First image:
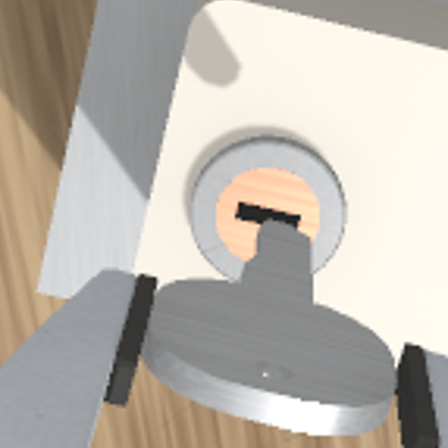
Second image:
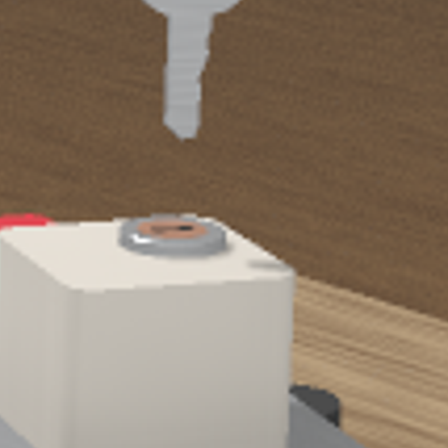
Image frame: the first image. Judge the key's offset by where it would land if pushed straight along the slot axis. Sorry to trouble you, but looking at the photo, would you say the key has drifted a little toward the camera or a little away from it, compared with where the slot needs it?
toward

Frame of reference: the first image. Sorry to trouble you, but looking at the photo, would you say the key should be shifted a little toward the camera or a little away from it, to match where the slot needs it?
away

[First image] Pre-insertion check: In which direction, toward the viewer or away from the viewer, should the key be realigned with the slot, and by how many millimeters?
Away from the viewer, 5.3 mm

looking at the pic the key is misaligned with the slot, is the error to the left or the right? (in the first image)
to the right

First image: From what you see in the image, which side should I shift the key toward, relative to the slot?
The left

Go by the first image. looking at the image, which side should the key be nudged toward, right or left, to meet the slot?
left
